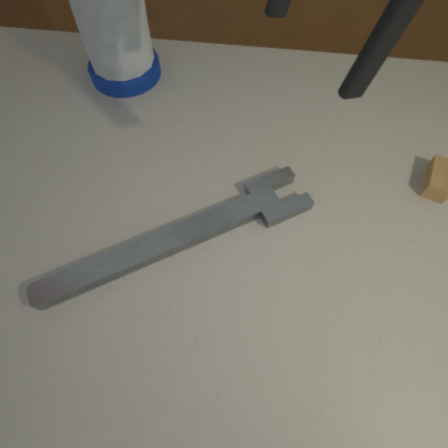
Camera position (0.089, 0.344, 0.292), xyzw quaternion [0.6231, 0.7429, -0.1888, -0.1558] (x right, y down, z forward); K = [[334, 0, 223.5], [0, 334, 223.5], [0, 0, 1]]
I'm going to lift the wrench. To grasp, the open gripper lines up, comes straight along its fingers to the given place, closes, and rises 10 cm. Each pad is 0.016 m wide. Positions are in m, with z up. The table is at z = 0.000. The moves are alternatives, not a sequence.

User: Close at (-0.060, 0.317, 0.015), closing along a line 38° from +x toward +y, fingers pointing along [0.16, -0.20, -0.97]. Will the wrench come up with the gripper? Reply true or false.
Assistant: false

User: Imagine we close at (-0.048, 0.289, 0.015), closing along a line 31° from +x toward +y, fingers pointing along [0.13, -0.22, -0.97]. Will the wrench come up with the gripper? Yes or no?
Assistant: No

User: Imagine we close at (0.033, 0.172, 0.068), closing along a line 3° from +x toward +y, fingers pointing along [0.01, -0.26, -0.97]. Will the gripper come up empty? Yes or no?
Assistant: Yes
